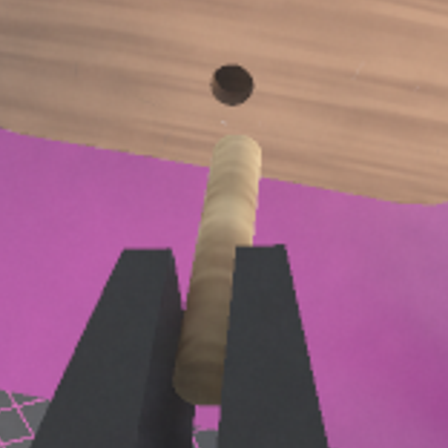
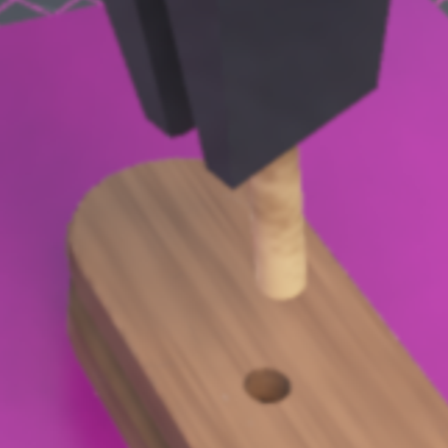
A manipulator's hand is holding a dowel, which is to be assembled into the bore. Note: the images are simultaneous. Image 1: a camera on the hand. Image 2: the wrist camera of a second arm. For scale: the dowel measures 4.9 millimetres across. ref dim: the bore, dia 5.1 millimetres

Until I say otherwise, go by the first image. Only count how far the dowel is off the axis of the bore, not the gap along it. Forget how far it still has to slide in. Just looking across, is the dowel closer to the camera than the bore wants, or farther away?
farther away
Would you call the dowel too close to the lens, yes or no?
No
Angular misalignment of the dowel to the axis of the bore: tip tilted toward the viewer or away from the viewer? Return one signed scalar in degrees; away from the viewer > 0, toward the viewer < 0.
-10
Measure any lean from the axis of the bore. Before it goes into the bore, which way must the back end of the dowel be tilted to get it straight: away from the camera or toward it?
The back end must be tilted 10° toward the camera.
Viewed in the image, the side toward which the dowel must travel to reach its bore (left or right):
Left
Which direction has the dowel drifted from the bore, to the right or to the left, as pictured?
It has drifted to the right.
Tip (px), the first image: (237, 155)
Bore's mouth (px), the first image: (231, 85)
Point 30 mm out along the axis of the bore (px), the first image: (203, 185)
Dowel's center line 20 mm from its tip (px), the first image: (219, 282)
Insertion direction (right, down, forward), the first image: [0.00, -0.48, 0.88]
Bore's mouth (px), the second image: (267, 385)
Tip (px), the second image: (281, 279)
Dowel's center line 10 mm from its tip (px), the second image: (276, 210)
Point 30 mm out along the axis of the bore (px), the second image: (296, 167)
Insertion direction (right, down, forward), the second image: [-0.06, 0.77, 0.63]
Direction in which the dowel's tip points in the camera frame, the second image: [0.09, 0.70, 0.71]
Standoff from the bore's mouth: 17.9 mm
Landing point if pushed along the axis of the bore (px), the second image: (265, 404)
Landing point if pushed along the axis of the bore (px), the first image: (248, 100)
